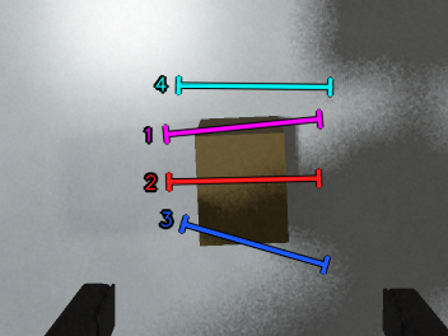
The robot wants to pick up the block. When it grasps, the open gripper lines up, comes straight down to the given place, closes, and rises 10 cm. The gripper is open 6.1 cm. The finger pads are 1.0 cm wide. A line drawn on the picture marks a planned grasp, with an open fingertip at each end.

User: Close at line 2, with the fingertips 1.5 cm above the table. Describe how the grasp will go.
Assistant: It's held firmly, and lifts cleanly.
